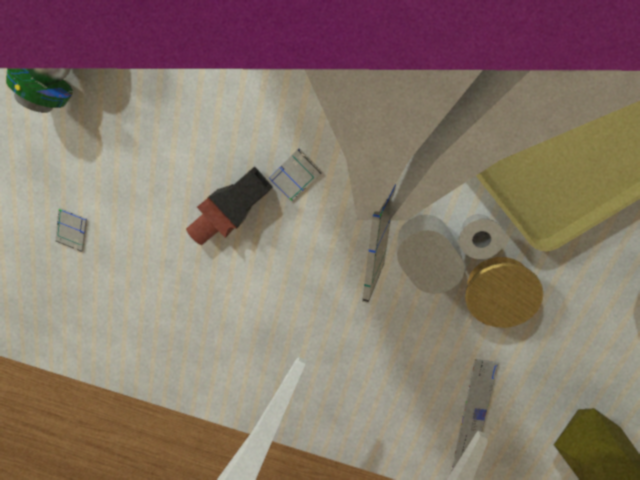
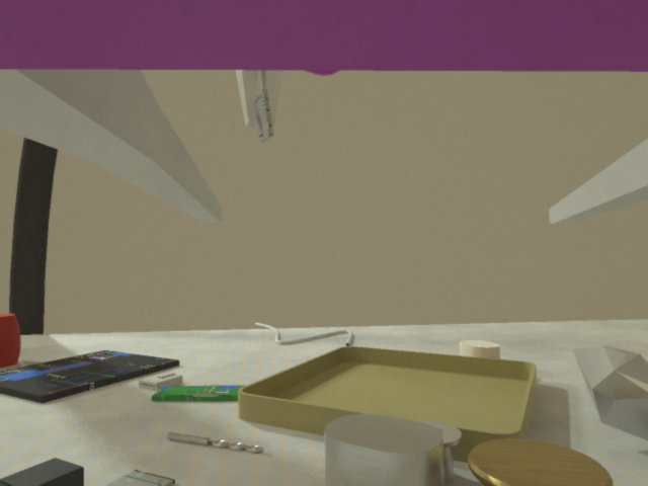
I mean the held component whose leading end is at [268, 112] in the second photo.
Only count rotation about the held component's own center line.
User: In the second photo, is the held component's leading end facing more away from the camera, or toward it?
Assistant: toward

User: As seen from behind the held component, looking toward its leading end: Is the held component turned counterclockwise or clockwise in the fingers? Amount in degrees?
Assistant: 19° clockwise
